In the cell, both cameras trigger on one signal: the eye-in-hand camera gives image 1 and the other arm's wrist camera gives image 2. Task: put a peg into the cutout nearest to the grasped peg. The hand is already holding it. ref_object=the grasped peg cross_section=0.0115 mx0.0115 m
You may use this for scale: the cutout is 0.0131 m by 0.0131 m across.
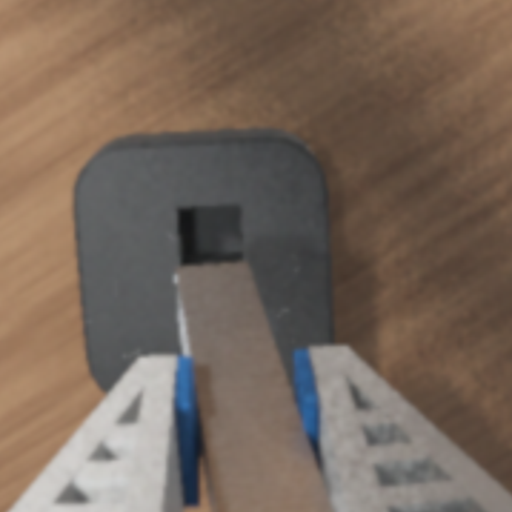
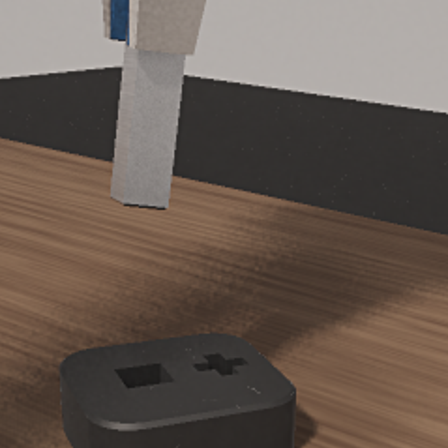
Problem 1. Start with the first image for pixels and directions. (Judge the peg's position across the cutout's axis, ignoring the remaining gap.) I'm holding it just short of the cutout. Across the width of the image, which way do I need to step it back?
To the left.

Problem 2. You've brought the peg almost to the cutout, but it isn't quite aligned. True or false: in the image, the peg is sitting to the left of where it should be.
False

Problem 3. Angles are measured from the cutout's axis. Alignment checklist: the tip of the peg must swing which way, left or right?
right

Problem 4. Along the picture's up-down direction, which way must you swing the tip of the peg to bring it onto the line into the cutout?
Downward

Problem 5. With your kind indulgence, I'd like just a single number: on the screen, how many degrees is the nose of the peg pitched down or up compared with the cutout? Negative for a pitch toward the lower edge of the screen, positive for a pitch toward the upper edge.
+9.6°
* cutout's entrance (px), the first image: (210, 237)
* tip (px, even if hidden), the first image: (213, 295)
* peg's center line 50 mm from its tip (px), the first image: (254, 465)
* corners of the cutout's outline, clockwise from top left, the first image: (176, 207), (240, 204), (244, 267), (180, 270)
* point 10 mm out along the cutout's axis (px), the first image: (209, 247)
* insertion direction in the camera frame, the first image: [-0.11, -0.10, 0.99]
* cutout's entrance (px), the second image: (144, 375)
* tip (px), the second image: (138, 205)
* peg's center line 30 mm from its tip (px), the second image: (151, 80)
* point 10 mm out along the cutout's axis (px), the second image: (143, 341)
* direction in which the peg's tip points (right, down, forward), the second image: [-0.15, 0.95, 0.28]
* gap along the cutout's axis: 46.3 mm
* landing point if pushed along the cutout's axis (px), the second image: (143, 373)
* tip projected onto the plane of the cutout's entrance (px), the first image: (215, 238)
